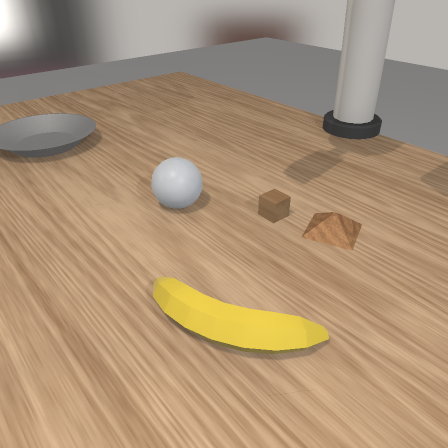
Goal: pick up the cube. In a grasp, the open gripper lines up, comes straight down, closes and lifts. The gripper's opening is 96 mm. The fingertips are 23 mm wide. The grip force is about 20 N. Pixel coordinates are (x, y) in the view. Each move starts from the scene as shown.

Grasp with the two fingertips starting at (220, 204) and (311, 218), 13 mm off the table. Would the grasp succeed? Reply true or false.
false

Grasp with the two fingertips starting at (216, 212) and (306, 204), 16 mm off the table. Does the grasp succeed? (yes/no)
yes

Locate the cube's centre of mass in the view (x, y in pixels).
(274, 205)

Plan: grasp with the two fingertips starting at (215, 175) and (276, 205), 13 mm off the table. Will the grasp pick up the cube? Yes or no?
No

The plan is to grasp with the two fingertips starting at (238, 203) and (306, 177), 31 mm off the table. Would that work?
No

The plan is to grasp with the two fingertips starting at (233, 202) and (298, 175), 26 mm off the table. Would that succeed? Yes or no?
No

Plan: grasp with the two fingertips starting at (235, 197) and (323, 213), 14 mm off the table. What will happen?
A finger hits the wooden pyramid on the way in.

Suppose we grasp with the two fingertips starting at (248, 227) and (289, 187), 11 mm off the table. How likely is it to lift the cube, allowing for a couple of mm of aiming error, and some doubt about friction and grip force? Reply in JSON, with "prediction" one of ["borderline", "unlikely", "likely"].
{"prediction": "likely"}
